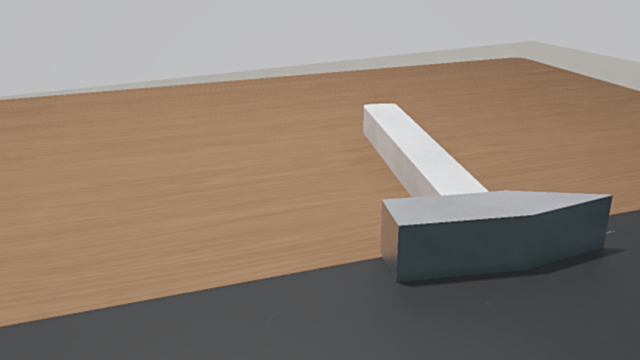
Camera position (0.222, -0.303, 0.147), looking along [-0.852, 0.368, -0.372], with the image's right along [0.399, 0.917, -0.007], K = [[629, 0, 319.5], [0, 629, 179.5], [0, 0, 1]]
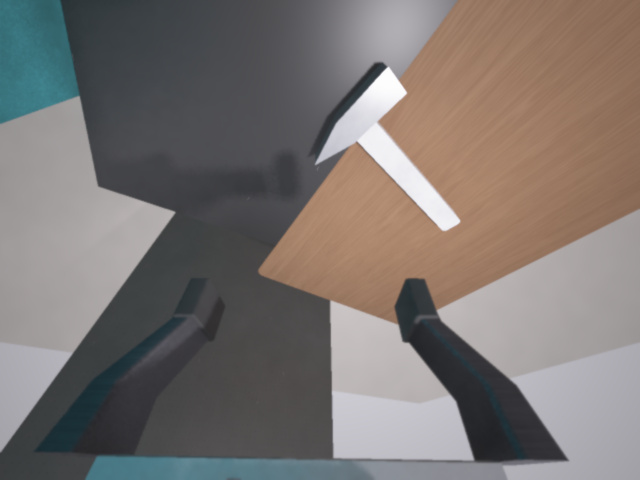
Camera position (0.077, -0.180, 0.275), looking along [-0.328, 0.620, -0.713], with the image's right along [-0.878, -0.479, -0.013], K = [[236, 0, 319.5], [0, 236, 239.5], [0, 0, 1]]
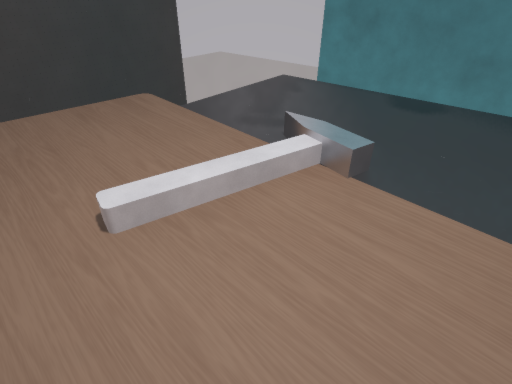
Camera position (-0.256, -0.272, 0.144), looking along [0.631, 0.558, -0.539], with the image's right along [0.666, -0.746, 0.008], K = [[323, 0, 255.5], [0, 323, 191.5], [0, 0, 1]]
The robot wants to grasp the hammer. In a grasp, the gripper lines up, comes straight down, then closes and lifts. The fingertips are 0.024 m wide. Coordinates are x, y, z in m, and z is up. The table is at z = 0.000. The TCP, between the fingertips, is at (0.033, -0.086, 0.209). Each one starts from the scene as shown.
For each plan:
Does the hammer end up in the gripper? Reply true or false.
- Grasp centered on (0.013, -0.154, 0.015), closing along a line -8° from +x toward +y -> true
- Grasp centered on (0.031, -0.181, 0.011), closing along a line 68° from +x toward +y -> false
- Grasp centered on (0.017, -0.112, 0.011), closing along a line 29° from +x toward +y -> false
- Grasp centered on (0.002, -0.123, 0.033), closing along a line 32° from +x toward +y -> false
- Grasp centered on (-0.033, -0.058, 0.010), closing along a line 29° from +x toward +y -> false
